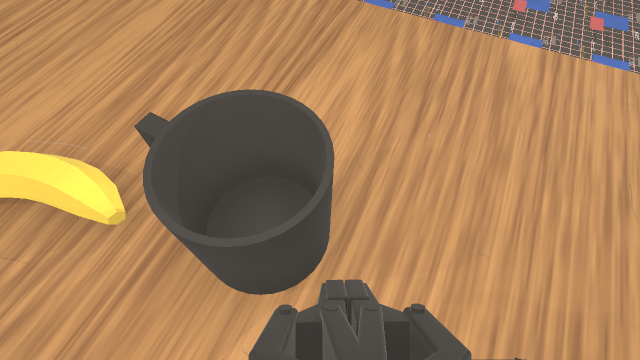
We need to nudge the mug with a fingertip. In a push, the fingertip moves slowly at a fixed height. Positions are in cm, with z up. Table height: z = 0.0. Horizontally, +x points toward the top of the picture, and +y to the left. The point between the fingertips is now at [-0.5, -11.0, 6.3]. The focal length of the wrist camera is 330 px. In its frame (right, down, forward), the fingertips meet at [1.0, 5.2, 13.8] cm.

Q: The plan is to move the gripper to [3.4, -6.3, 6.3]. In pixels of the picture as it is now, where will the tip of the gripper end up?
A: [241, 219]

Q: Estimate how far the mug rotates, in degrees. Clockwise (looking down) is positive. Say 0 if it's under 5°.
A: 17

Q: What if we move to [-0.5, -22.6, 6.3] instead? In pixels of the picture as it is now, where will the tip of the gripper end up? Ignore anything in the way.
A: [621, 305]

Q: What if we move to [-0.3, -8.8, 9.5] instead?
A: [284, 281]

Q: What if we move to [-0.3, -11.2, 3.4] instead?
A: [342, 311]

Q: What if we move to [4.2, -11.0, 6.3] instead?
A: [338, 205]
